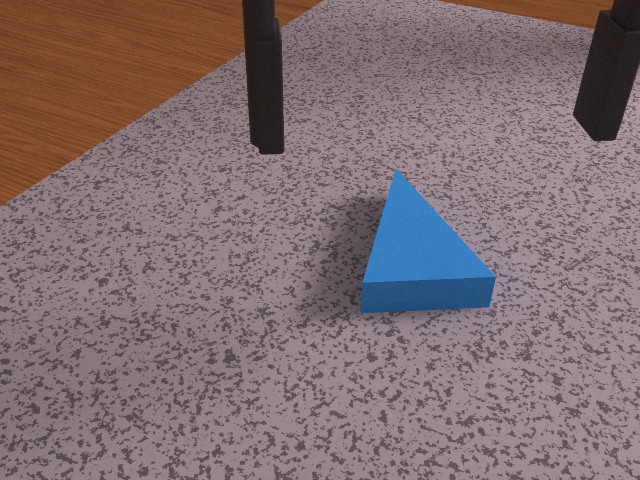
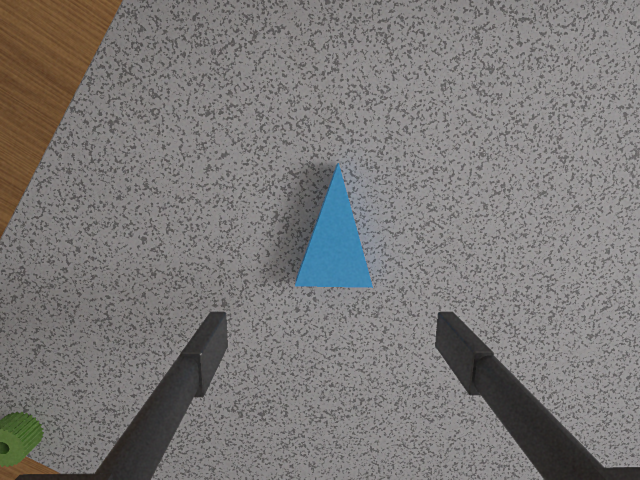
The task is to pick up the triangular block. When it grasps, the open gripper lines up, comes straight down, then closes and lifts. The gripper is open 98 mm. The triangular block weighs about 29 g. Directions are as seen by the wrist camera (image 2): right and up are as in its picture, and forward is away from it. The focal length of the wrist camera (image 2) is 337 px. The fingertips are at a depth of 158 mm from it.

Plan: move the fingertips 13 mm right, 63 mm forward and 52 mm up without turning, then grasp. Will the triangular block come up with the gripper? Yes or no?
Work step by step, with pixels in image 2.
Open fingertips: (273, 224) and (422, 225)
Their height above the table: 6 mm
Way in: clear.
The fingers overlap it by 10 mm from their tips.
Width at the pads: 30 mm
Once gripped, the pads press on it about 20° from head-on.
Weight: about 29 g
Center of mass: (334, 245), 13 mm horizontally from the middle of where it's gripped
The pads can hold that.
Answer: Yes

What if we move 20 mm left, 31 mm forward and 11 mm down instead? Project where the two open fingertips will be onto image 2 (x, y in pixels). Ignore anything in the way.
(206, 333) and (381, 333)

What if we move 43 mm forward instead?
(247, 310) and (411, 310)

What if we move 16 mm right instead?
(261, 329) and (469, 329)

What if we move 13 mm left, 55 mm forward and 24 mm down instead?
(230, 345) and (385, 344)
